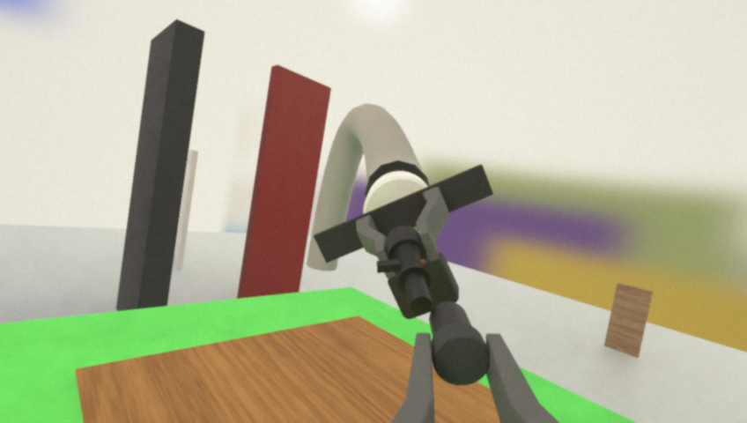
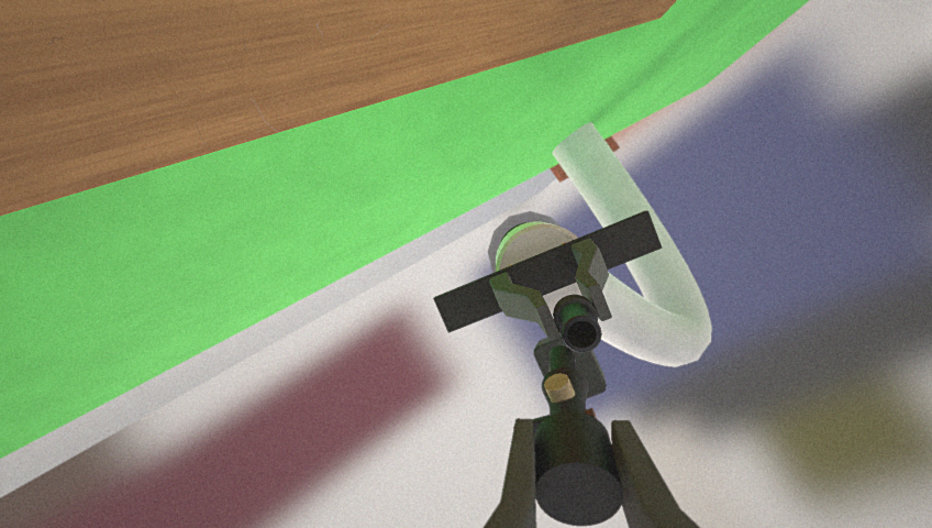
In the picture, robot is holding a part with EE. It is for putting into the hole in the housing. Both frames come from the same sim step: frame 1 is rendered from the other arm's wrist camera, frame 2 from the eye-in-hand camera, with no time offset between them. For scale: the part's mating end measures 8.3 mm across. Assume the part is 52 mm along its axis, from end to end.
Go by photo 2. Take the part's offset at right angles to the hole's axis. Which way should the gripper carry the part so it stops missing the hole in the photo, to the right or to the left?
It should carry it to the right.

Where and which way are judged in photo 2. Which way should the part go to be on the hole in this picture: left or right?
right

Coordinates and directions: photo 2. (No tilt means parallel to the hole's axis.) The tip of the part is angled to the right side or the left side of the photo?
It is angled to the right side.

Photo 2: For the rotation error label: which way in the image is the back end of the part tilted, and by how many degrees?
Left, 4°

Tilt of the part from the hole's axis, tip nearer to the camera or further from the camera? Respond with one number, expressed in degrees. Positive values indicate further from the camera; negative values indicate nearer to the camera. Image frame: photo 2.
-11

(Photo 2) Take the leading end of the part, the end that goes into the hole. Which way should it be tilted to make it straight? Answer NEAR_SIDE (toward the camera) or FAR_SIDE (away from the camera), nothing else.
FAR_SIDE

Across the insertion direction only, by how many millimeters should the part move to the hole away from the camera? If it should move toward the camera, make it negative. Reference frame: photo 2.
-3.6 mm

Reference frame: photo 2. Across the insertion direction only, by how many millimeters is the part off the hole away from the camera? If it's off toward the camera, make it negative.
+3.6 mm
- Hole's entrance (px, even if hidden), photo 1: (447,318)
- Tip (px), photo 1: (421,305)
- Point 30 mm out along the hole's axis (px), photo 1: (436,284)
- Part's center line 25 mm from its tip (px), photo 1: (411,269)
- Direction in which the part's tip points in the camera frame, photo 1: [0.04, 0.36, -0.93]
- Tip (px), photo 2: (561,356)
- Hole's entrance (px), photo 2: (581,334)
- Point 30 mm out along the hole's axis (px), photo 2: (596,372)
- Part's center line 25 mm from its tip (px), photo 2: (567,408)
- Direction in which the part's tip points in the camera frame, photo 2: [0.13, -0.36, 0.92]
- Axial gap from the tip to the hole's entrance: 4.5 mm
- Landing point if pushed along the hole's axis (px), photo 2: (559,350)
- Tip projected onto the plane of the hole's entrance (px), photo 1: (422,311)
